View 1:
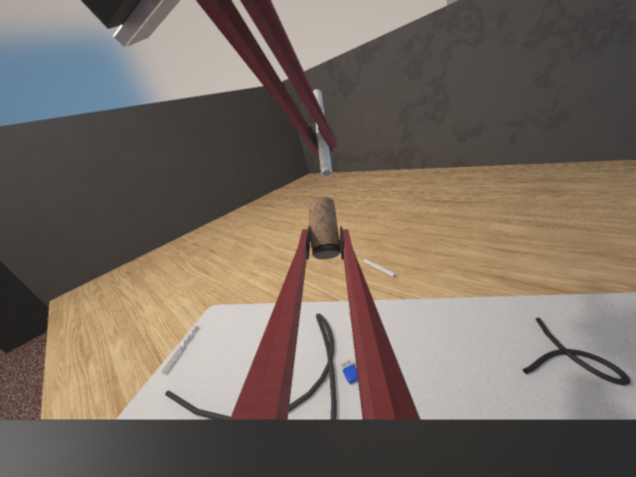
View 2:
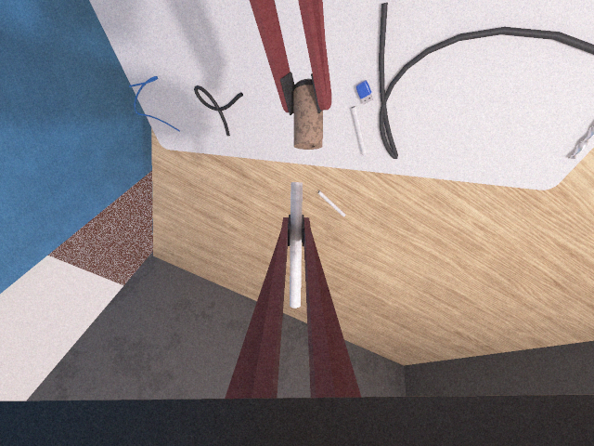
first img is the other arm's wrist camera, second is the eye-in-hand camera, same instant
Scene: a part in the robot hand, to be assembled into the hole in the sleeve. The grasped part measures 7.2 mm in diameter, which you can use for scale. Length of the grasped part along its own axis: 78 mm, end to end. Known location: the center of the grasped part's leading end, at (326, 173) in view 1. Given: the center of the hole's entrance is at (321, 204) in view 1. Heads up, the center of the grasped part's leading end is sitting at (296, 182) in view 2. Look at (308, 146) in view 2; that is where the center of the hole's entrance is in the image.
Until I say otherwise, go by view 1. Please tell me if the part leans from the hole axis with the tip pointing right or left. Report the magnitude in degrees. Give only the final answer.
0.5 degrees left
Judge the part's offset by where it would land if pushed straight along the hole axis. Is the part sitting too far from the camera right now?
No
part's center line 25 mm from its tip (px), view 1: (323, 144)
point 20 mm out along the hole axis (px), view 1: (318, 179)
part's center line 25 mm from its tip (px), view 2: (296, 223)
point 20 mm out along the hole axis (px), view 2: (307, 180)
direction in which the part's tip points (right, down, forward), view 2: [0.02, -0.99, -0.10]
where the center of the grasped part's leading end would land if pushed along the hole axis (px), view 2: (296, 146)
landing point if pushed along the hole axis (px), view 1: (330, 200)
